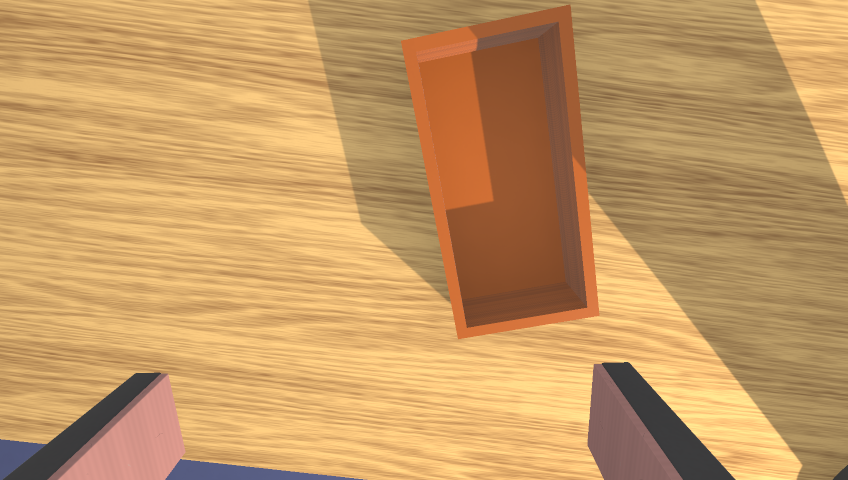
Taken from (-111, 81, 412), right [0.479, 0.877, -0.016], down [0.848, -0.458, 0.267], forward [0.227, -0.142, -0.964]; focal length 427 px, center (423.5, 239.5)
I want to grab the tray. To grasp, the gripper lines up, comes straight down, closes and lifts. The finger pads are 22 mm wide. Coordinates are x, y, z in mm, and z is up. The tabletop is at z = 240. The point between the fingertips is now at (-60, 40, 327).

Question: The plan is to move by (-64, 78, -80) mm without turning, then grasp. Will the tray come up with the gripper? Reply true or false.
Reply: true

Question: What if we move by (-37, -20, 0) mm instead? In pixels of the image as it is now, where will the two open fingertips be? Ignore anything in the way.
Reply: (3, 323) and (435, 312)

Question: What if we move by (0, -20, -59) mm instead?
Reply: (225, 330) and (481, 324)
